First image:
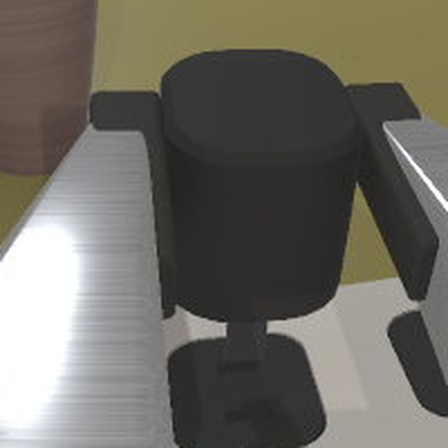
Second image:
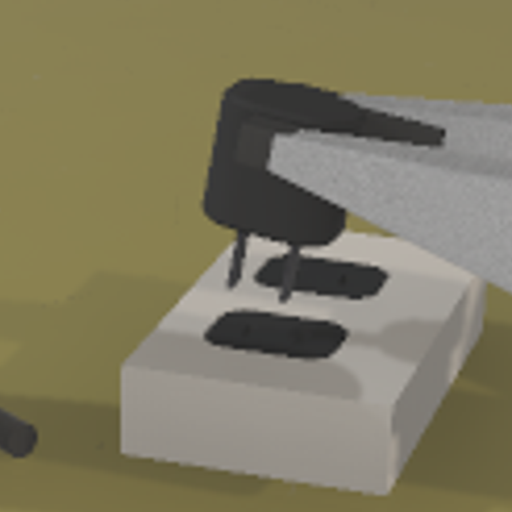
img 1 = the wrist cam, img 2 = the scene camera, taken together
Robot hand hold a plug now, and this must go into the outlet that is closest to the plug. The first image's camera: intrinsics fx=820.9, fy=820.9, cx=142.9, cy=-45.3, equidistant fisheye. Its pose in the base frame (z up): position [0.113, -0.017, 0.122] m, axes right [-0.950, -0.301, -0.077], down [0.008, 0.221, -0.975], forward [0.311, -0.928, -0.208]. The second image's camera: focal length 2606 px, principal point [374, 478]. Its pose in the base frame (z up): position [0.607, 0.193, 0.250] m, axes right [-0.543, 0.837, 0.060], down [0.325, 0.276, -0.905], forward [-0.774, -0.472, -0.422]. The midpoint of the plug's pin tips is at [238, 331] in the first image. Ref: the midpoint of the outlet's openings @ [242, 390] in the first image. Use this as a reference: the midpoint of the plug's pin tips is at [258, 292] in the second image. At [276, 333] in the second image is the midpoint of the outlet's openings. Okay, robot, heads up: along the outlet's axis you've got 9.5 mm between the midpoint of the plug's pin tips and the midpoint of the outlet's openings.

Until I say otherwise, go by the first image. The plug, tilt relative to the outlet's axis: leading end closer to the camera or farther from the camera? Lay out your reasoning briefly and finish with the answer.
If it were straight, the plug would be seen about 51° from end-on
It's seen about 45° from end-on
Its back end leans 51 - 45 = 6° closer to the camera, so its leading end points farther from the camera
Answer: farther
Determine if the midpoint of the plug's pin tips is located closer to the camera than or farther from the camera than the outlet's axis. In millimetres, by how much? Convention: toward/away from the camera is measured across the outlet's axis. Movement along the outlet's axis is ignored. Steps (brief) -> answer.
The first image: leading end at [238, 331], outlet at [242, 390]
The second image: leading end at [258, 292], outlet at [276, 333]
Let g be the gap along the axis, d the offset away from the first image's camera, and s the offset to the right in the first image
s ≈ -0.4 mm
In the first image it looks 10.2 mm out along the axis: 0.73 g + 0.68 d = 10.2
In the second image it looks -4.6 mm across the axis (right is positive): -0.93 d + 0.36 s = -4.6
Solving: g = 9.5 mm, d = 4.8 mm
Answer: 4.8 mm farther
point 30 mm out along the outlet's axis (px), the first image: [238, 248]
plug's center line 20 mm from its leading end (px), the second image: [274, 211]
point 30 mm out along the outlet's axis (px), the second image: [282, 212]
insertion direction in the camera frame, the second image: [-0.06, 0.90, 0.42]
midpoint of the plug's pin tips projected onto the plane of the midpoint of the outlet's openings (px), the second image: [257, 330]
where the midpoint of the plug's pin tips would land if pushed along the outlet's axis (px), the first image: [239, 372]
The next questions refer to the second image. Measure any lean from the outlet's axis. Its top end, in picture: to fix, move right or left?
left
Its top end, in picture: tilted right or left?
right
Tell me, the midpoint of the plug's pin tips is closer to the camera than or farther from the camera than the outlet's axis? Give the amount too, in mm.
1.4 mm farther
